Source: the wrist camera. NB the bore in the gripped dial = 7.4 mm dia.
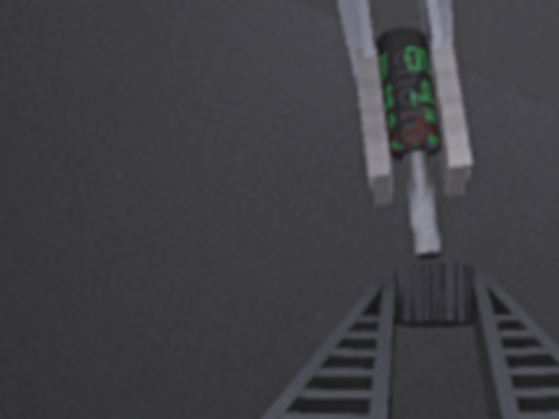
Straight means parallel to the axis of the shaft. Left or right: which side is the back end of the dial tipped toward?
Left
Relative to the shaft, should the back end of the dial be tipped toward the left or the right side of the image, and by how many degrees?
Toward the right side, 7 degrees
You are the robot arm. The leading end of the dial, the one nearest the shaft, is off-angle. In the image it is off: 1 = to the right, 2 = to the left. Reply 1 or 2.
1
